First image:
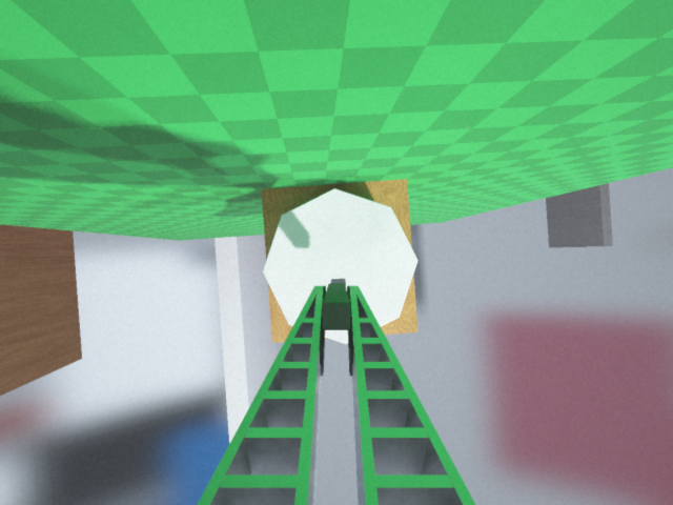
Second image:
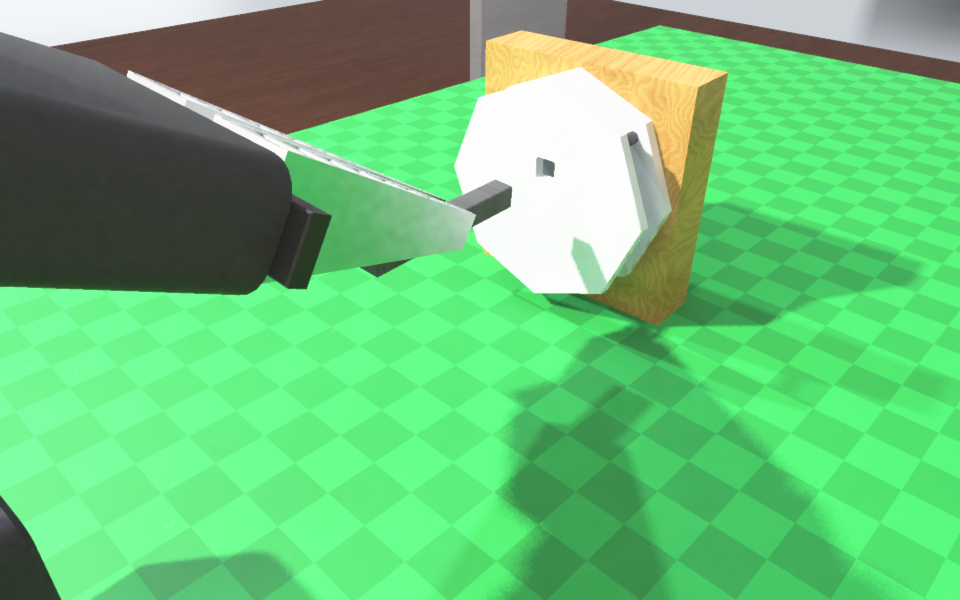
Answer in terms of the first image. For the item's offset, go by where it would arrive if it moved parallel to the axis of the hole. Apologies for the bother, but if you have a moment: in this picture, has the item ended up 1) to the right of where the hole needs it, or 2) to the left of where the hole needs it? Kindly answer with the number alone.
2
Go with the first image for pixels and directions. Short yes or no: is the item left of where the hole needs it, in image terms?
Yes
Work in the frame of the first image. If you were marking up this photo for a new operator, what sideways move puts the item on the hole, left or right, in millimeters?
Right, 1.1 mm
